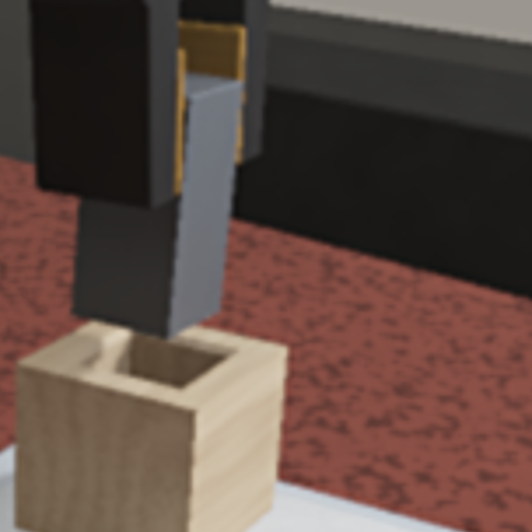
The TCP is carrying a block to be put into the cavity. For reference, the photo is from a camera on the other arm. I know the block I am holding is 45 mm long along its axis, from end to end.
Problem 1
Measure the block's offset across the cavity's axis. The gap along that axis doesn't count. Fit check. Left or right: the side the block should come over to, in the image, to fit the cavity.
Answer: Right
